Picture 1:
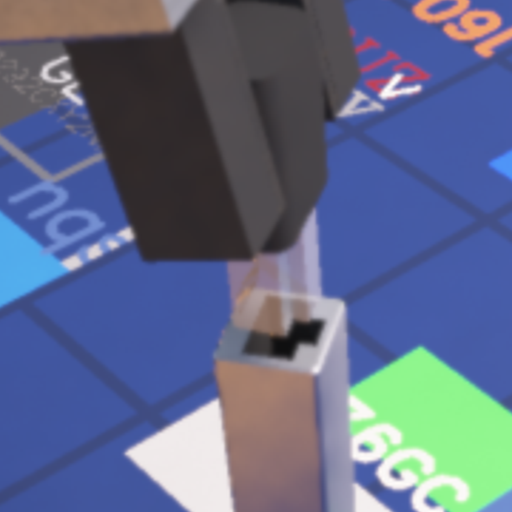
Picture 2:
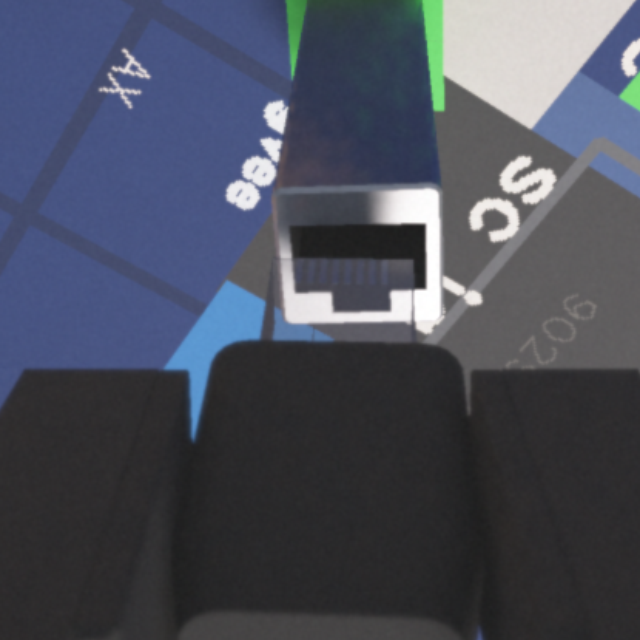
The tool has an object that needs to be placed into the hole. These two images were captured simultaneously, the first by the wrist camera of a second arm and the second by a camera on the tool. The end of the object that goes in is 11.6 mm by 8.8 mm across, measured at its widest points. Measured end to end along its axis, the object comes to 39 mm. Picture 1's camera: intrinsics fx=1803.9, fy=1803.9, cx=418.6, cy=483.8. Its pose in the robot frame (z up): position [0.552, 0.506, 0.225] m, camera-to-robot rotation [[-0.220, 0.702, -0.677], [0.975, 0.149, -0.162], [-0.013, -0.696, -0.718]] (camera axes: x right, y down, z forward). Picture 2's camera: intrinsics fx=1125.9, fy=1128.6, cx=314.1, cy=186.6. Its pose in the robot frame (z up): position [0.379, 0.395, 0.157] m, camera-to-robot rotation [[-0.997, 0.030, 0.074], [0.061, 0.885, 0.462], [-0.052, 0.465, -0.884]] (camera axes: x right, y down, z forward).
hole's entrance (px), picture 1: [279, 327]
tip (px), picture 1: [274, 303]
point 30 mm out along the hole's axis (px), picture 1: [262, 134]
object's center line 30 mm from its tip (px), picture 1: [255, 103]
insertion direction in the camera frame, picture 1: [0.01, 0.70, 0.72]
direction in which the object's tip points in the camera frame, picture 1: [0.01, 0.70, 0.72]
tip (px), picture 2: [342, 290]
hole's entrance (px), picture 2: [359, 258]
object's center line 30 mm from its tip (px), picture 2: [328, 561]
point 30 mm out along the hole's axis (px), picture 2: [351, 501]
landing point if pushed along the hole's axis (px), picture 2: [344, 259]
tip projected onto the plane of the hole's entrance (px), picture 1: [277, 333]
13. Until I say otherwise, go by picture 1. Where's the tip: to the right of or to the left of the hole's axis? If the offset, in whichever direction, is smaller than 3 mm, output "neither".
neither
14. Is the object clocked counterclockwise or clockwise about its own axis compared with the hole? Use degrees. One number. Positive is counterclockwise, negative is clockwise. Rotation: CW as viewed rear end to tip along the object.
-3
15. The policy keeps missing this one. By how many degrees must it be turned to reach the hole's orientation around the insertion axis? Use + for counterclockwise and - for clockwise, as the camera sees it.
3°
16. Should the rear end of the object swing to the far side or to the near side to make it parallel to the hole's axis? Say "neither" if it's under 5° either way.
neither
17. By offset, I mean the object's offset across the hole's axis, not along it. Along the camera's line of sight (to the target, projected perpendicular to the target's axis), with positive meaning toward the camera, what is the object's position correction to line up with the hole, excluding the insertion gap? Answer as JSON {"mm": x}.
{"mm": -1.3}
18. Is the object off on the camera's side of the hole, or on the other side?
the camera's side
